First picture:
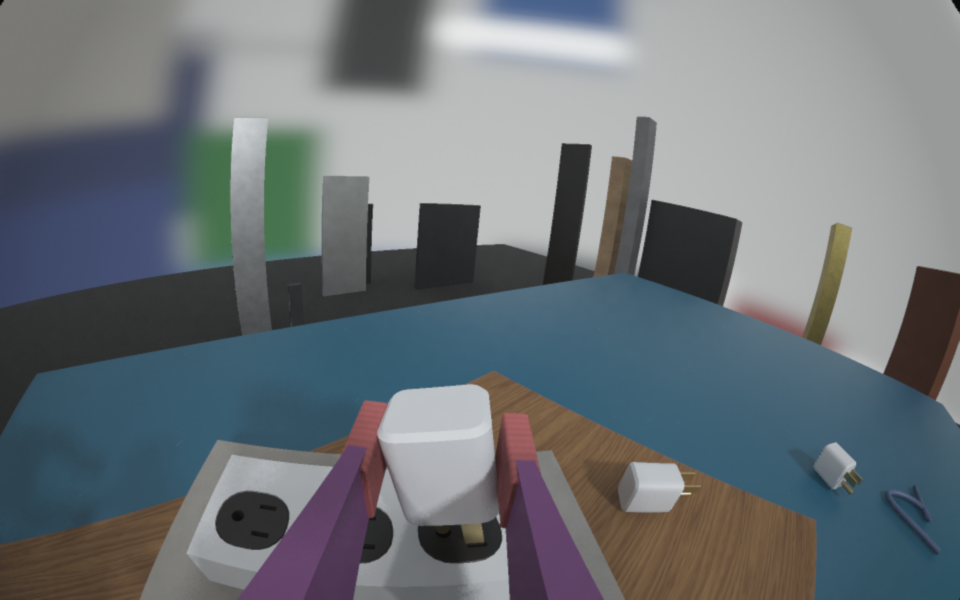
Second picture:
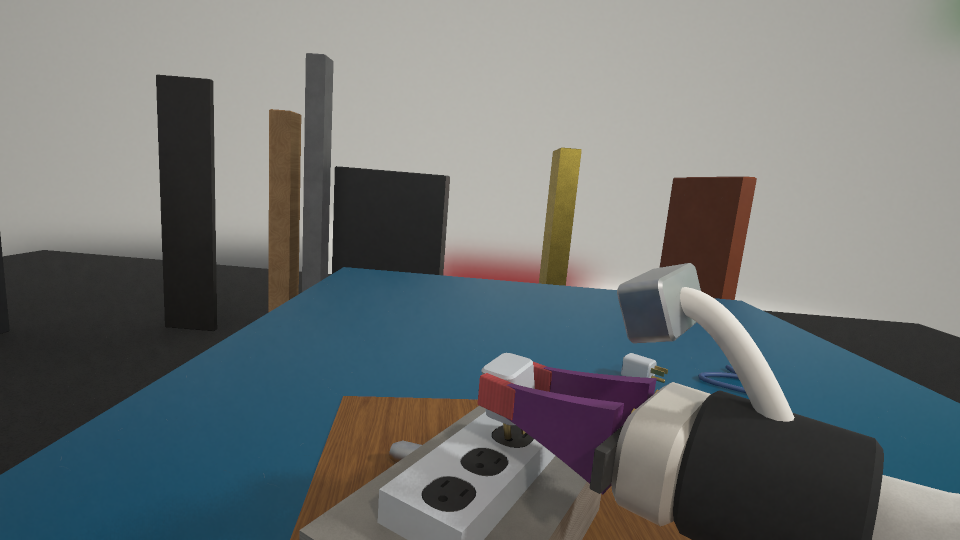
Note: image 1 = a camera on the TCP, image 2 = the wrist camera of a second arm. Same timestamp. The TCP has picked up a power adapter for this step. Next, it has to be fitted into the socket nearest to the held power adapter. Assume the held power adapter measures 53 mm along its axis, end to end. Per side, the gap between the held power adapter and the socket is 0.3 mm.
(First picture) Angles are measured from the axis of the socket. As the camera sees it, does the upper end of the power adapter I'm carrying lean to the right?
No
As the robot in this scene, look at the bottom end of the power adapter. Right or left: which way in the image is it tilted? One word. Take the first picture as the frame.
right
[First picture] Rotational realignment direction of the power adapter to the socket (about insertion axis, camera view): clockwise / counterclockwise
counterclockwise
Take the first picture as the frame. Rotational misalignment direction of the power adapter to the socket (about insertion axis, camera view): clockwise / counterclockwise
clockwise
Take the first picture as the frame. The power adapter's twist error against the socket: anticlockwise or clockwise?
The twist error is clockwise.
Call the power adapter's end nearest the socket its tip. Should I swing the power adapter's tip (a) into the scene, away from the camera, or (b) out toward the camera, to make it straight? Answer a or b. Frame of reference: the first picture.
a
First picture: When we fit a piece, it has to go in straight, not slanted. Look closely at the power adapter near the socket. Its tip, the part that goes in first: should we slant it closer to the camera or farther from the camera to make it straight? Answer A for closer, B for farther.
B
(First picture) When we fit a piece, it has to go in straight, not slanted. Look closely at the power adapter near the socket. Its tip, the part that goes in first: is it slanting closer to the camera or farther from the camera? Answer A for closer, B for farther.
A
